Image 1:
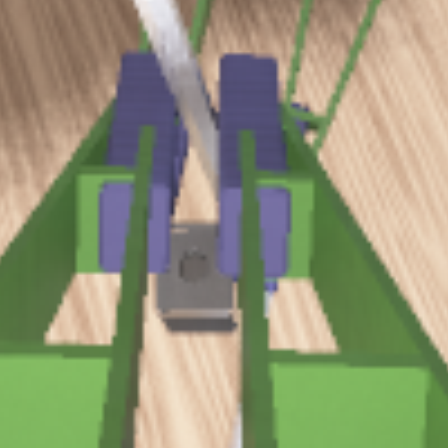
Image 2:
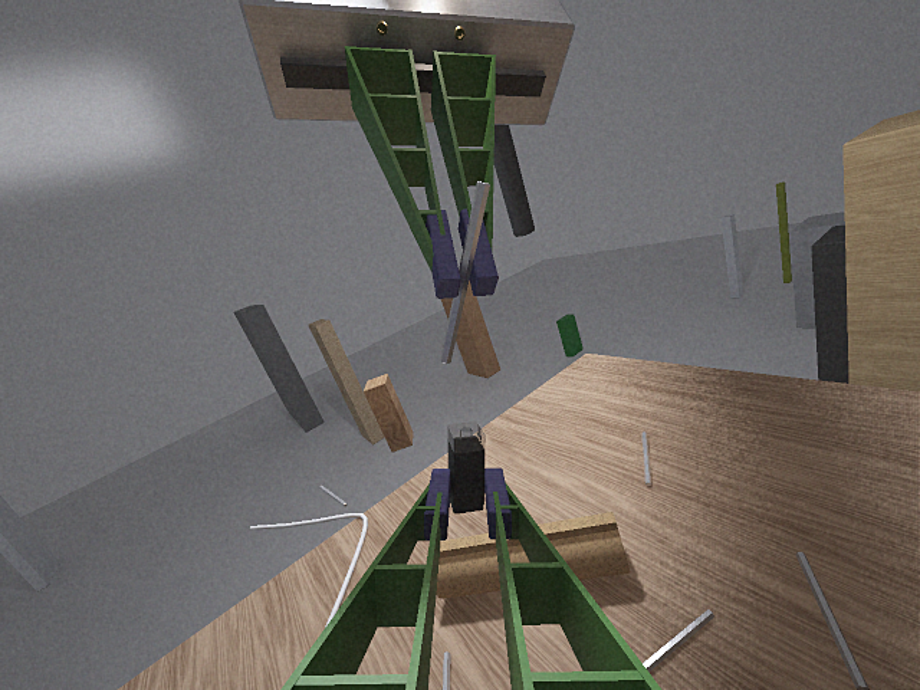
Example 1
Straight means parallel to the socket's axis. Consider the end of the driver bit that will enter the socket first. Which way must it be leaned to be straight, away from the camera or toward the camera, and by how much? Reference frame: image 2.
Toward the camera, 12°

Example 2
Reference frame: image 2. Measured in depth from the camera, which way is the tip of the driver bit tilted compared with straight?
Away from the camera

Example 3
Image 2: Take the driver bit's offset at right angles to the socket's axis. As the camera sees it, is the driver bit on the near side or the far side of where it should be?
the near side

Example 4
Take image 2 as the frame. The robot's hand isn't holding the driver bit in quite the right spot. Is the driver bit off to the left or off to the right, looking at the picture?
It's off to the left.

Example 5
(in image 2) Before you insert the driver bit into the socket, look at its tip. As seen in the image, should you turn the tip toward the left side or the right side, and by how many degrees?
The right side, 11 degrees

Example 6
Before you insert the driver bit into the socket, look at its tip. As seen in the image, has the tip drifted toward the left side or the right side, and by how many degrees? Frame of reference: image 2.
The left side, 11 degrees
